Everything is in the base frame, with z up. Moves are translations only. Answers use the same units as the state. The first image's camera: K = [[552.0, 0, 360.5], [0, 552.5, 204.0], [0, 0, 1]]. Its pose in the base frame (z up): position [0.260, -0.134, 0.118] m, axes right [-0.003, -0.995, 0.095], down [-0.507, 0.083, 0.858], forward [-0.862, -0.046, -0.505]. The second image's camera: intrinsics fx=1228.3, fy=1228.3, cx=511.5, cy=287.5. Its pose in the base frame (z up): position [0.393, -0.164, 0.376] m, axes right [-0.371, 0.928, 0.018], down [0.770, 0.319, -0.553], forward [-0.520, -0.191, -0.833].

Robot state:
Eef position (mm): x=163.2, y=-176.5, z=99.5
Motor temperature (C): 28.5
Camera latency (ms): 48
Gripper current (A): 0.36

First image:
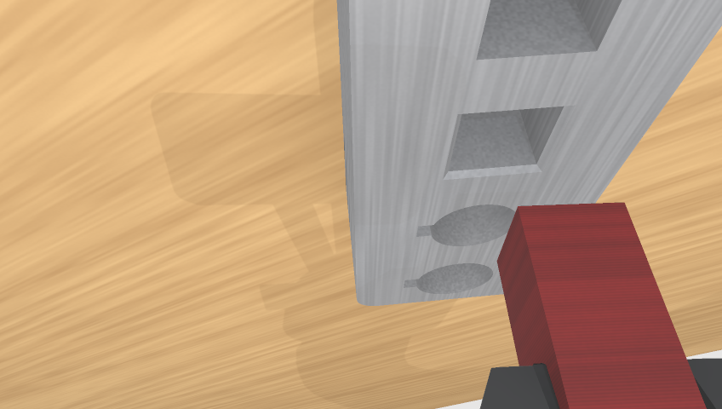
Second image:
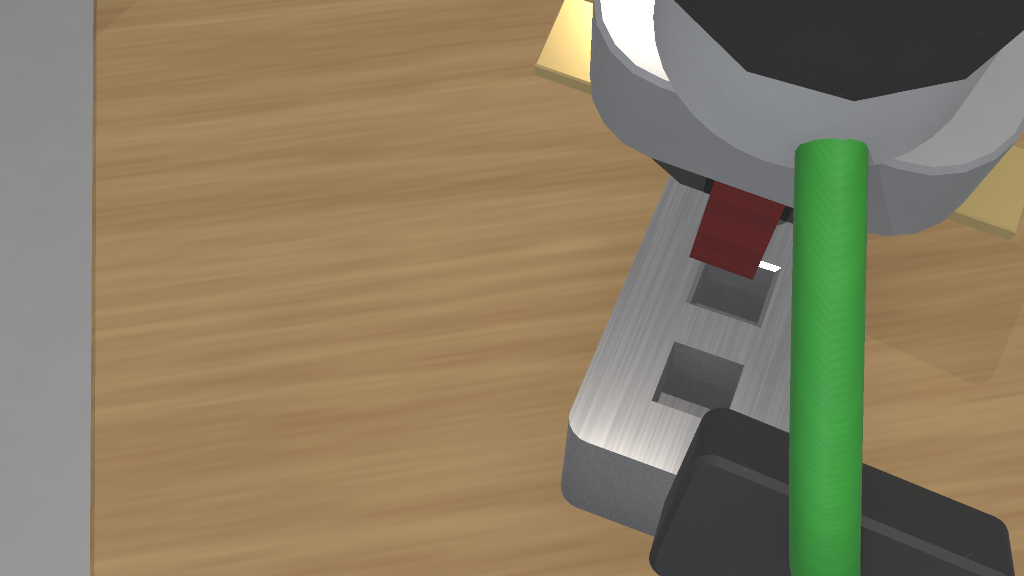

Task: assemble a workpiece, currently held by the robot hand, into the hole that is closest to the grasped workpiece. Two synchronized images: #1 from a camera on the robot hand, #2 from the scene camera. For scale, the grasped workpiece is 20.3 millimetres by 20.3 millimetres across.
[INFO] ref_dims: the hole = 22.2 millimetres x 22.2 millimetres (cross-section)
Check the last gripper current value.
0.36 A
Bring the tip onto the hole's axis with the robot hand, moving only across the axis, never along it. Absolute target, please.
x=160.7, y=-171.9, z=99.5
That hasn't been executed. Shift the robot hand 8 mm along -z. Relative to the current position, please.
x=0.0, y=0.0, z=-8.0
